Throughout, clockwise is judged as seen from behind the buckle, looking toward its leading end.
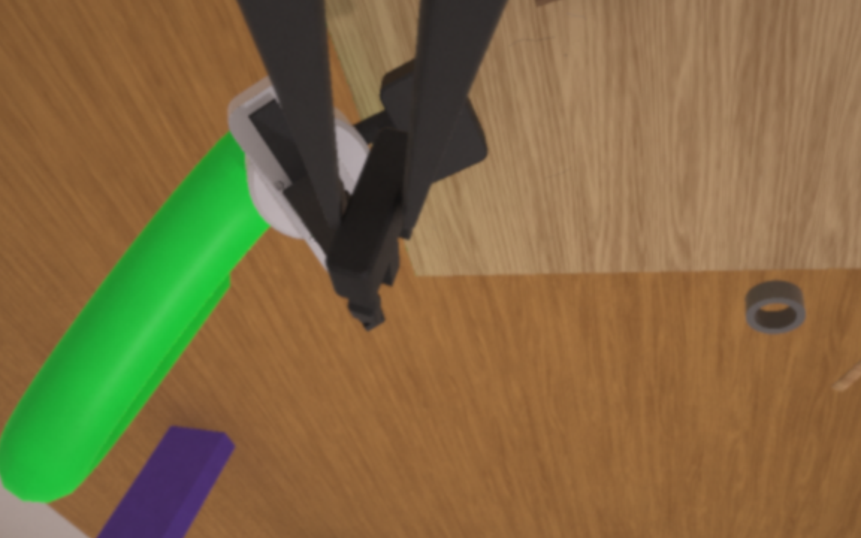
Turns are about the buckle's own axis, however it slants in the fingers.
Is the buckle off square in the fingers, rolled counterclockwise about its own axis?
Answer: no
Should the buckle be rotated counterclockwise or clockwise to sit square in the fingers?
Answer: counterclockwise
